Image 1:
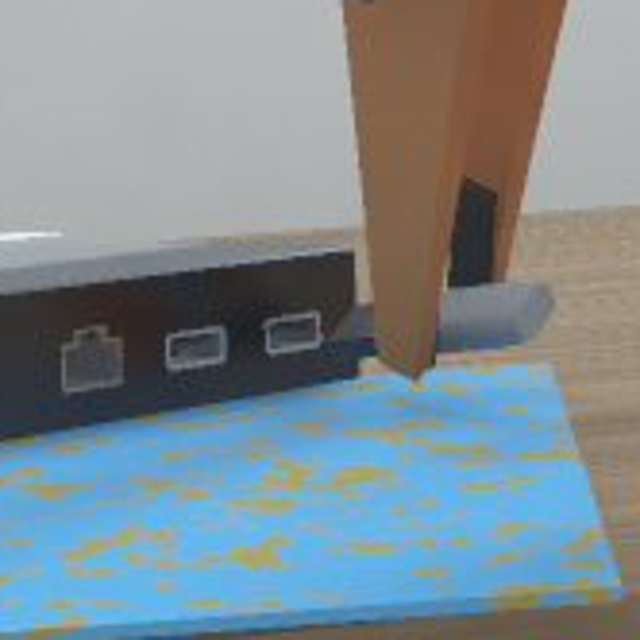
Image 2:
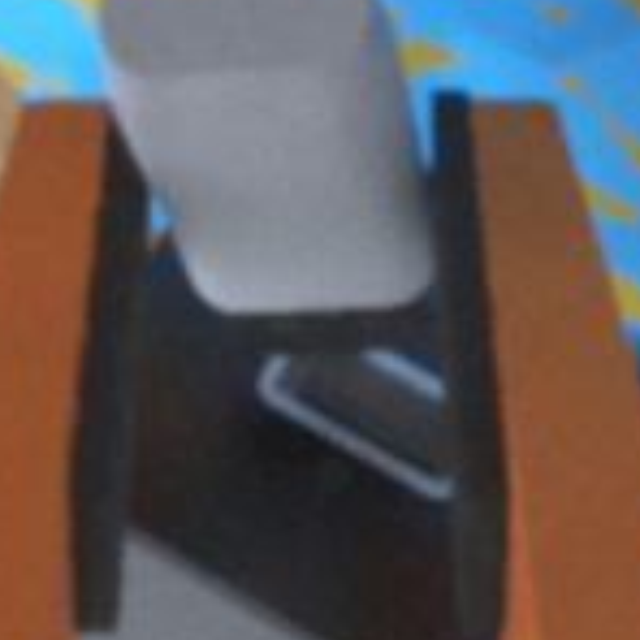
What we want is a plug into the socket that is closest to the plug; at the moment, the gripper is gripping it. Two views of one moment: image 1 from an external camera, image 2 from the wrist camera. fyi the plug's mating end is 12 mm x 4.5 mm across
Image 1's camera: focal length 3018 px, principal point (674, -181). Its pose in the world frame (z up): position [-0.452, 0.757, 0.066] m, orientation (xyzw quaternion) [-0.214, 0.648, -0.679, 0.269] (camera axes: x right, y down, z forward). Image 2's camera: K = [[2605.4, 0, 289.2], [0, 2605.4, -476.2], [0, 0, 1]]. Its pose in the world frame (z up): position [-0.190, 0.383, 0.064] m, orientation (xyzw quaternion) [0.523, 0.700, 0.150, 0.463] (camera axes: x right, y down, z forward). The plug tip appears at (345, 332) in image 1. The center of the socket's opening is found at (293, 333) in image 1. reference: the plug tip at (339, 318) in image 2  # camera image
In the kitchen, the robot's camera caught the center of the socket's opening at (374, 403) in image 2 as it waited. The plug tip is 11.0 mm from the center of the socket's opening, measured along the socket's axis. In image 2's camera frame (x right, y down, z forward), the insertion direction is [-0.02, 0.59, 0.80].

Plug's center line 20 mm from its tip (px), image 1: (429, 323)
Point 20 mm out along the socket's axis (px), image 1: (367, 335)
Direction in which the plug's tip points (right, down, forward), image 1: [-0.83, 0.17, 0.53]
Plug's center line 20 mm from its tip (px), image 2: (298, 196)
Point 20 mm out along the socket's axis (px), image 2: (391, 290)
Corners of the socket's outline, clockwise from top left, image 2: (307, 322), (478, 418), (443, 486), (270, 387)
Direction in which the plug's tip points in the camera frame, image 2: [0.13, 0.58, 0.81]
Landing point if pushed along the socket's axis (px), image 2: (333, 378)
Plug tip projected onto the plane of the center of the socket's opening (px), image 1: (305, 331)
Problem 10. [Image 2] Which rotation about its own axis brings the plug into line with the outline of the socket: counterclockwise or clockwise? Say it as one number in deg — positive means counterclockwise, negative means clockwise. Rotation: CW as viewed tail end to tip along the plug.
-29
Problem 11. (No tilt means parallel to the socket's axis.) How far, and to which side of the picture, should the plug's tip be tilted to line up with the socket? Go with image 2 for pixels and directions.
9° to the left
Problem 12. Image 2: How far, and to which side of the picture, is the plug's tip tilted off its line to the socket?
9° to the right
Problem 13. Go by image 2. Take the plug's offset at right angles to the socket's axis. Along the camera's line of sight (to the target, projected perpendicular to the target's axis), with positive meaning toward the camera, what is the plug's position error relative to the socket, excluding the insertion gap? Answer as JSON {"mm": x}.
{"mm": -1.1}
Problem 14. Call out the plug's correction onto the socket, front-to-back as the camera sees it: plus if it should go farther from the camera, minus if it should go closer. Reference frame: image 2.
-1.1 mm
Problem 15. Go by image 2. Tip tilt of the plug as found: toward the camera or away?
As found, the tip is tilted 2° away from the camera.
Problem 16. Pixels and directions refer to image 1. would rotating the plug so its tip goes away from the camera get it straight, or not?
yes
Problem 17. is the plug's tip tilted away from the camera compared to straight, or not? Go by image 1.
no
